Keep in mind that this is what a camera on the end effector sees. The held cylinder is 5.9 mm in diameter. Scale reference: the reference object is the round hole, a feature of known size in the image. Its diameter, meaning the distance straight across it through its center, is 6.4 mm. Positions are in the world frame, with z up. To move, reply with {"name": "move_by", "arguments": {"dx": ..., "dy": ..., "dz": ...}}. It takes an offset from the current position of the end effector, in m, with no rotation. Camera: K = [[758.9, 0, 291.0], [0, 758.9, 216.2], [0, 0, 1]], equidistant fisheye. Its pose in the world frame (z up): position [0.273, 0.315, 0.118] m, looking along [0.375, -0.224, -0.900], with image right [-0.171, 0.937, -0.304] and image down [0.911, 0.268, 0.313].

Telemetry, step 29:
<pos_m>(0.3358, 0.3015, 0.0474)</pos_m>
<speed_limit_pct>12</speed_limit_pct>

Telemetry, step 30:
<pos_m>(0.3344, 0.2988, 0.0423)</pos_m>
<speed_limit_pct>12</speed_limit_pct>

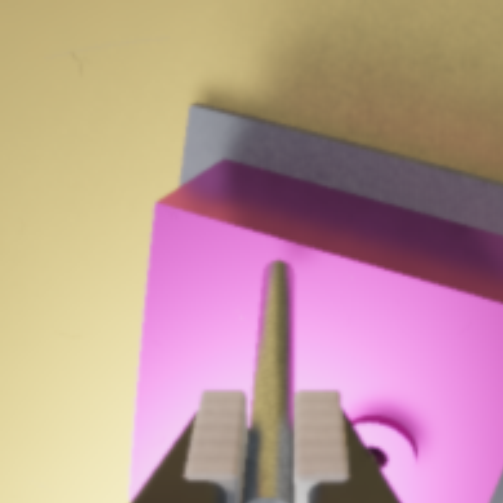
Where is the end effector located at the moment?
(0.3344, 0.2988, 0.0423)

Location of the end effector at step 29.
(0.3358, 0.3015, 0.0474)

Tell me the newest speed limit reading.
12%

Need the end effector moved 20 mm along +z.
{"name": "move_by", "arguments": {"dx": 0.0000, "dy": 0.0000, "dz": 0.0200}}

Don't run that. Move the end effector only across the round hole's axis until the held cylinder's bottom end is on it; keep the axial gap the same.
{"name": "move_by", "arguments": {"dx": 0.0352, "dy": 0.0260, "dz": 0.0000}}
